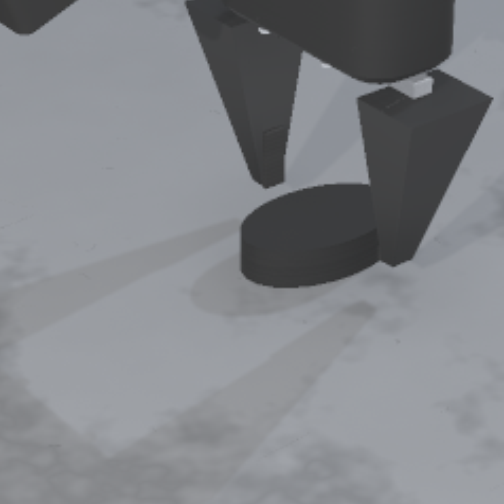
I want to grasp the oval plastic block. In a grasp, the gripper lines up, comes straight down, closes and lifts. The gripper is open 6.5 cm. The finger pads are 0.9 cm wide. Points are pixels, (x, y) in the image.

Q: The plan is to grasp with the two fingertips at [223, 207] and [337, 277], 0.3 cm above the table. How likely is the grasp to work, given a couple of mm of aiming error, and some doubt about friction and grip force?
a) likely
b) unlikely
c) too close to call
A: a
